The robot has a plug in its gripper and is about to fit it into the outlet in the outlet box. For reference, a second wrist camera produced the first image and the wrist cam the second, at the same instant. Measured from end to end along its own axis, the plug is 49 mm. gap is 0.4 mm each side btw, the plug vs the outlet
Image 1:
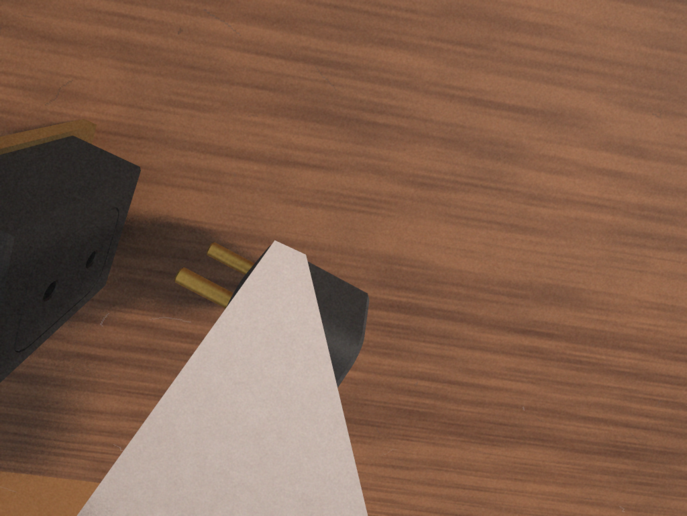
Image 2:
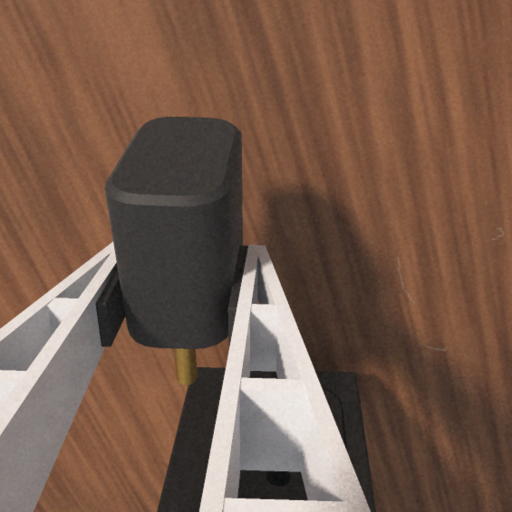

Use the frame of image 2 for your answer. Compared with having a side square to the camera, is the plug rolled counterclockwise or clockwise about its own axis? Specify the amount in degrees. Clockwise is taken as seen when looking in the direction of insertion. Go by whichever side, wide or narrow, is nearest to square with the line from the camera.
clockwise, 12°
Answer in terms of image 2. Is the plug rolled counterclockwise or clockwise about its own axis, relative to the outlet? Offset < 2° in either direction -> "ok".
ok
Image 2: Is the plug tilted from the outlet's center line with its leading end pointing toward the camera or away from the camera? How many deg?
away, 7°
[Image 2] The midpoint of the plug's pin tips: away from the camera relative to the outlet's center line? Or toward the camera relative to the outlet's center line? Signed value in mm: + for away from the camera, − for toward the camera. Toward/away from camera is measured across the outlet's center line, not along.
2
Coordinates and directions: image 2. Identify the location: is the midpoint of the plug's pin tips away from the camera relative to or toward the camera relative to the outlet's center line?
away
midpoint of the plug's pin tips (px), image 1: (195, 260)
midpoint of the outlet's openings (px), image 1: (72, 273)
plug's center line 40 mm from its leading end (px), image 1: (324, 327)
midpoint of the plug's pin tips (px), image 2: (194, 345)
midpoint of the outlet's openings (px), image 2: (279, 442)
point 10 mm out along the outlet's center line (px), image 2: (280, 412)
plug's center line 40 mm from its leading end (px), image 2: (182, 192)
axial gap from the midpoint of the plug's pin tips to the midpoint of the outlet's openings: 29 mm
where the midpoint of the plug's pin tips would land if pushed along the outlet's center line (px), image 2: (199, 440)
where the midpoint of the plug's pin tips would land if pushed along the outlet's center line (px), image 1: (88, 213)
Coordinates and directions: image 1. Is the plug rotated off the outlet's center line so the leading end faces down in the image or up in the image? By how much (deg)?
up, 5°
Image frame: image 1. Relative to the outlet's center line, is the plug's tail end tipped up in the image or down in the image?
down
